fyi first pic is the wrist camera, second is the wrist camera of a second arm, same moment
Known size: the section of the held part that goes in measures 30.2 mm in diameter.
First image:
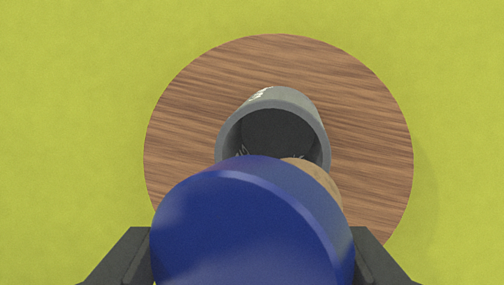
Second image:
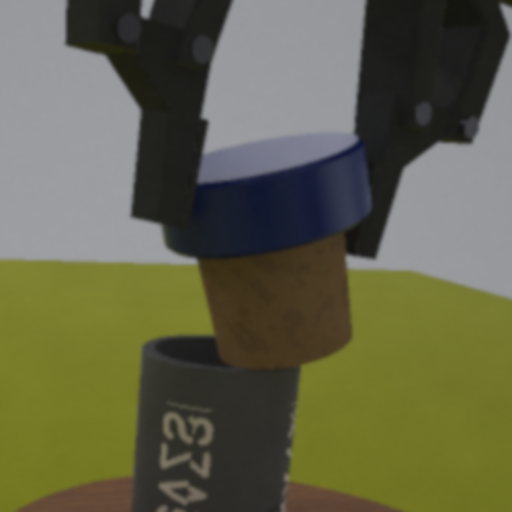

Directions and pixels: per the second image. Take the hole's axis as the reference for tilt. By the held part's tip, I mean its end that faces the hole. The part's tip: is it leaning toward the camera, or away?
away
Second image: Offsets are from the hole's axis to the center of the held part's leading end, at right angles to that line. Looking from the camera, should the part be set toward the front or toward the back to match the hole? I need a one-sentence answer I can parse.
It should be set toward the back.
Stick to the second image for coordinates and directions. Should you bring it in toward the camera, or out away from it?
Out away from it
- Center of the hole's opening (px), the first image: [271, 158]
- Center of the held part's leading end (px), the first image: [294, 204]
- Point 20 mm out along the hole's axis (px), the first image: [266, 181]
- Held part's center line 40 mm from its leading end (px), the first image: [233, 276]
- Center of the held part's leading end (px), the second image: [285, 343]
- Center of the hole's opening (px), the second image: [221, 351]
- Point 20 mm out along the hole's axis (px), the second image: [229, 262]
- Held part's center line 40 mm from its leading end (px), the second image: [255, 158]
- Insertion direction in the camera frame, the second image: [-0.06, 0.97, 0.24]
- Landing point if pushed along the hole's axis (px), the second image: [283, 362]
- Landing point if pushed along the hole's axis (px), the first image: [294, 198]
